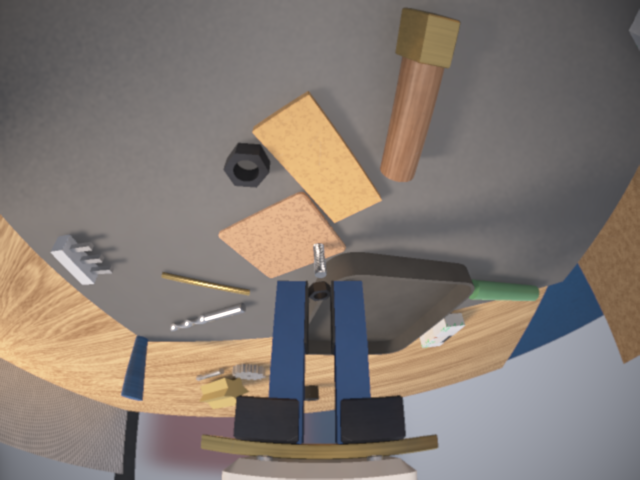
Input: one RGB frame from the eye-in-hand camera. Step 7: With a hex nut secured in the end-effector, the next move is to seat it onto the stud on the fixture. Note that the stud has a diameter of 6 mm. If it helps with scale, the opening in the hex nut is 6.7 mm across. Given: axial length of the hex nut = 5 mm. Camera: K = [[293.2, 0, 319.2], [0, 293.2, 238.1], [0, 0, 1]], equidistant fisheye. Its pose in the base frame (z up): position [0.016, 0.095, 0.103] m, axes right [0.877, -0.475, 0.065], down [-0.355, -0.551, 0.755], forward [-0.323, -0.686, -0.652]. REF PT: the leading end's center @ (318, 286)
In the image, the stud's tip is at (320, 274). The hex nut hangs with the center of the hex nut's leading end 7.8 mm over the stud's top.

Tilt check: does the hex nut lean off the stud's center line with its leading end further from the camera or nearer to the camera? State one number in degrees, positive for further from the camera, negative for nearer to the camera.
-2
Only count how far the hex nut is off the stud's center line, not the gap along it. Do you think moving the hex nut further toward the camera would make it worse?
Yes
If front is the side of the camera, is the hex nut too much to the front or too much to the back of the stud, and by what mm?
Too much to the front, 1.9 mm.
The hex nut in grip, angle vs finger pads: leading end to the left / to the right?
left
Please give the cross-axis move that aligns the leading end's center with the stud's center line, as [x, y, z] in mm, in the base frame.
[0.4, -2.4, 0.0]
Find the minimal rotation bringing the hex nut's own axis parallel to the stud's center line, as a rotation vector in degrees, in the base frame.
[-4, -4, 0]
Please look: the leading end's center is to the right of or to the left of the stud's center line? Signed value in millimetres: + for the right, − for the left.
-1.4
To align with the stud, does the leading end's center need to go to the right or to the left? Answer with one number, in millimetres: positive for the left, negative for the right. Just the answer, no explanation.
-1.4
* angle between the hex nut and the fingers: 9 deg
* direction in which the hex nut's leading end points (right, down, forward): [-0.16, -0.76, 0.63]
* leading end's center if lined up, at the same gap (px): (321, 288)
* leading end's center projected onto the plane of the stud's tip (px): (317, 273)
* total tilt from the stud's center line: 6 deg
